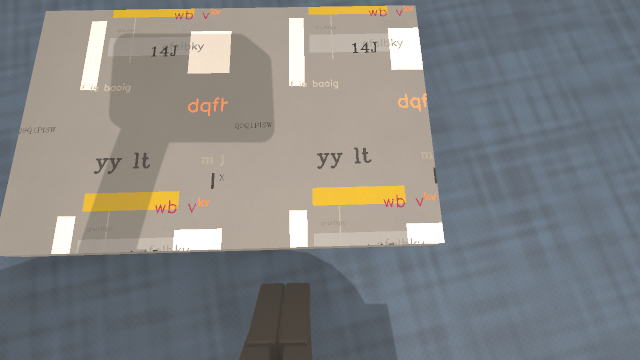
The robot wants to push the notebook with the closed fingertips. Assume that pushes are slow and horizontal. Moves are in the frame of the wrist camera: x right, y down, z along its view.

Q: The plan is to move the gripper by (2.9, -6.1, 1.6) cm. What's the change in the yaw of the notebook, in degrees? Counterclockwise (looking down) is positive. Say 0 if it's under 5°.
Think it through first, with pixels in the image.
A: The push goes from (286, 311) to (366, 133).
In the image, it goes mostly up.
The center of mass is at (231, 123).
The push's line passes right of the center of mass.
Pushing up, right of the center of mass, turns it counterclockwise.
Answer: 30

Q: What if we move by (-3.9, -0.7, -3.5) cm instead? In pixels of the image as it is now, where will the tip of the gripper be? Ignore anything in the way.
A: (95, 343)

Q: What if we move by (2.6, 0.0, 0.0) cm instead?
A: (365, 311)
